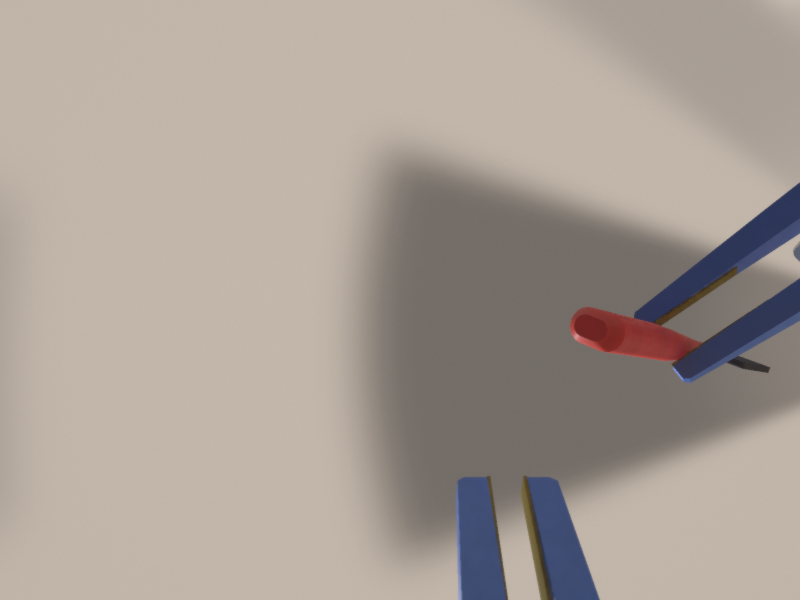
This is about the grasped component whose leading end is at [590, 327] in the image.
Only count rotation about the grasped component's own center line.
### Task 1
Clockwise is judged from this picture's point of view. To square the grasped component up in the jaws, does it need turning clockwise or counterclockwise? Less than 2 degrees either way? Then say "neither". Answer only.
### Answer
clockwise
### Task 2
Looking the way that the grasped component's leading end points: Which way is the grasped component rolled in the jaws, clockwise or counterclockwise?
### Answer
clockwise
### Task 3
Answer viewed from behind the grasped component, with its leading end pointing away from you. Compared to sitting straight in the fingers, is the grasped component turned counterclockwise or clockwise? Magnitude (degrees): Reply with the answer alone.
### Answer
clockwise, 30 degrees
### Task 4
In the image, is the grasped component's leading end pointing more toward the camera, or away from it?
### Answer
toward
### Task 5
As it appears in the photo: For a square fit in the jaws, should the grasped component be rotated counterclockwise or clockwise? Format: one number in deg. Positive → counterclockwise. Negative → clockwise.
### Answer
-30
